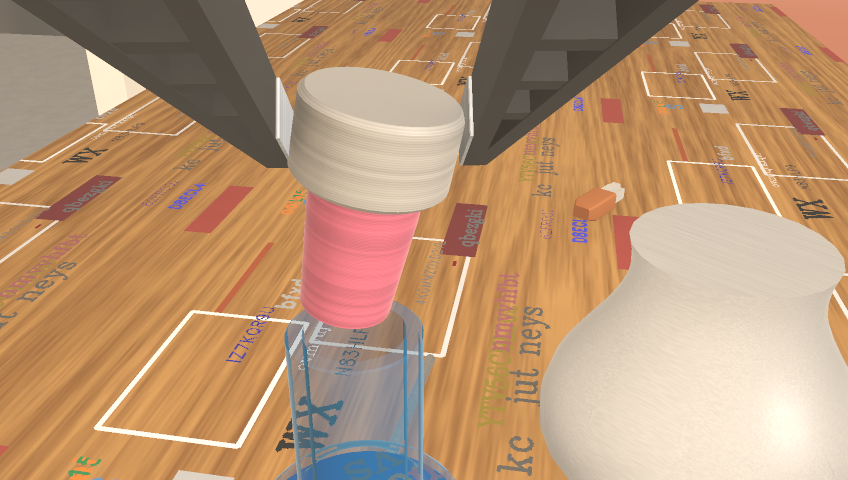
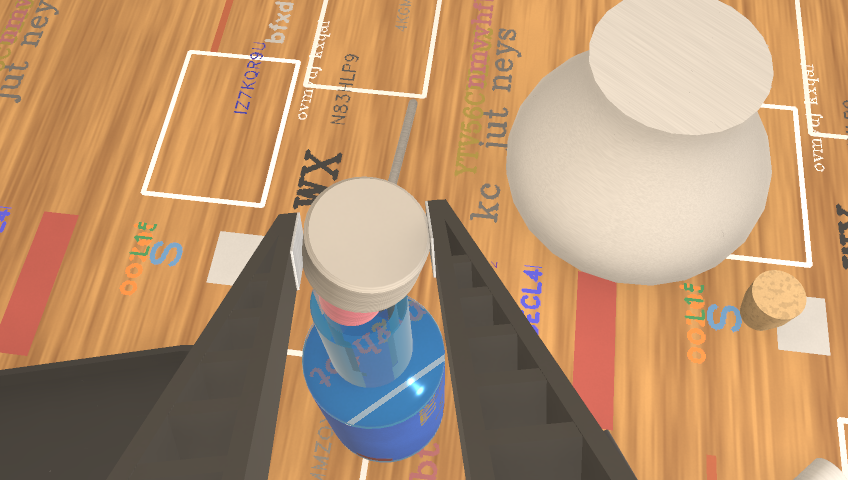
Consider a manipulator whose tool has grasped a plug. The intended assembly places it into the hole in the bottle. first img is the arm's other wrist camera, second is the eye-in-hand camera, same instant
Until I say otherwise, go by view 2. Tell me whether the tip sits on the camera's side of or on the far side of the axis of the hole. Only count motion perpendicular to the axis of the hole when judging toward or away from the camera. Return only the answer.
Camera's side

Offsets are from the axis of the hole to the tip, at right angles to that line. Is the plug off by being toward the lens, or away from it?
Toward the lens, 0.8 mm.

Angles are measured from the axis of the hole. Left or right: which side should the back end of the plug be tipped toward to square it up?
Left

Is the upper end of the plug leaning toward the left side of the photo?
No

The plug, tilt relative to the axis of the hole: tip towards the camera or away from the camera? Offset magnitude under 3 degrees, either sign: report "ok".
Away

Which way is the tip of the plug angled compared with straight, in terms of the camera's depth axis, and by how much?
Away from the camera, 5°
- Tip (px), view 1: [345, 301]
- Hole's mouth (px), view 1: [354, 330]
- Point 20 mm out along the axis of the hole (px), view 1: [350, 239]
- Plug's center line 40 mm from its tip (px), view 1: [382, 101]
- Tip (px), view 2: [351, 295]
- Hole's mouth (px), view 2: [358, 300]
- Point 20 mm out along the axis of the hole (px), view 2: [350, 272]
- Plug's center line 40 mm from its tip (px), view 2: [368, 233]
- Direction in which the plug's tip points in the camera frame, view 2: [-0.18, 0.40, 0.90]
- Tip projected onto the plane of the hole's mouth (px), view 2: [353, 305]
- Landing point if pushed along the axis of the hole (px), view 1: [347, 333]

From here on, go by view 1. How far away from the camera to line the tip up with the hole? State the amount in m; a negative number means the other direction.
0.0010

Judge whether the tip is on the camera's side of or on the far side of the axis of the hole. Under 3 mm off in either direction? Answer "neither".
neither
